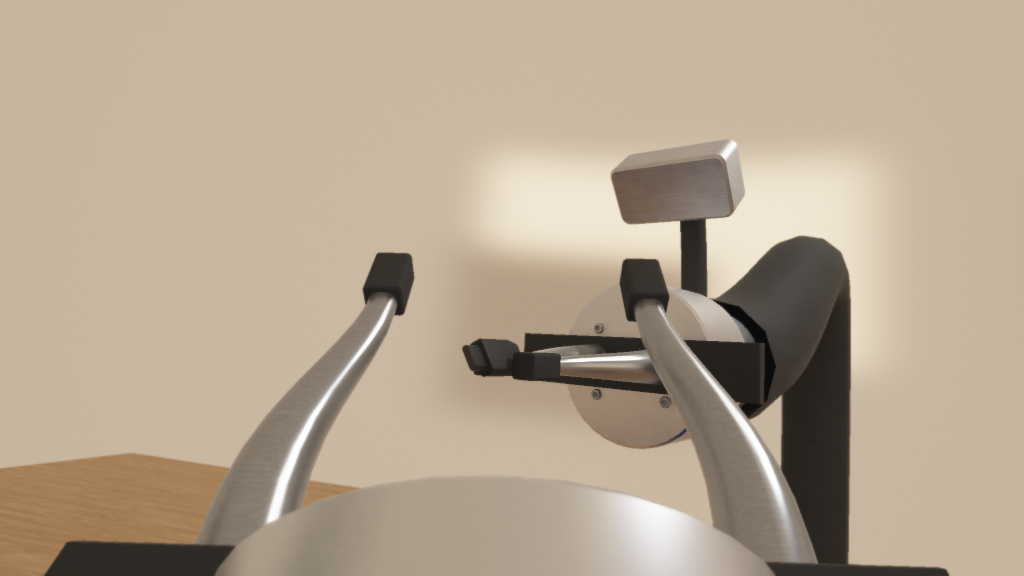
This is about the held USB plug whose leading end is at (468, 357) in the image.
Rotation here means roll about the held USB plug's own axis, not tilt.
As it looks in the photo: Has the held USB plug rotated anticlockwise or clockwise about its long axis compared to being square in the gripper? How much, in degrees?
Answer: 28.8° anticlockwise
